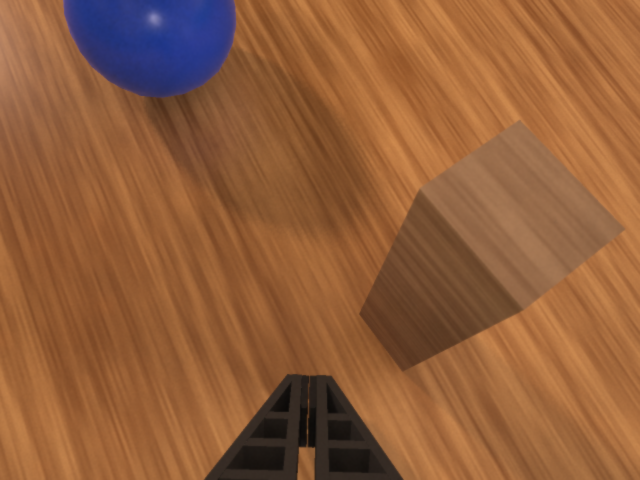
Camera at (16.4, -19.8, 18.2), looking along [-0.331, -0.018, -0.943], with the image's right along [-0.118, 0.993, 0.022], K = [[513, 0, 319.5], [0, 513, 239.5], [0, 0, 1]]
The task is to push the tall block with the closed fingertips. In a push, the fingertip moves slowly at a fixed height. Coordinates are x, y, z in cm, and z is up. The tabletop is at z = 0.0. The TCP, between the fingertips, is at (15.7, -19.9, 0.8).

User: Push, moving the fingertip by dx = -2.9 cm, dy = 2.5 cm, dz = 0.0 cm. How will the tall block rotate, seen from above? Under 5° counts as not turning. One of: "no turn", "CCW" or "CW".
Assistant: CW

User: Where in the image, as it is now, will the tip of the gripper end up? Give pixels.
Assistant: (392, 316)
